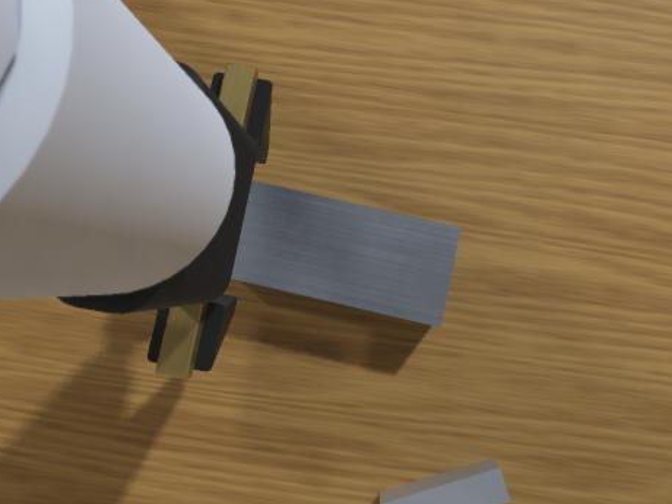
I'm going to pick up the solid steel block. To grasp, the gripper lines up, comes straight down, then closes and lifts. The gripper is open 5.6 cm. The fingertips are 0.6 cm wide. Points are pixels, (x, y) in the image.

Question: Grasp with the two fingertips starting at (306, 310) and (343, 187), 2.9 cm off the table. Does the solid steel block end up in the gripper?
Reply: No.
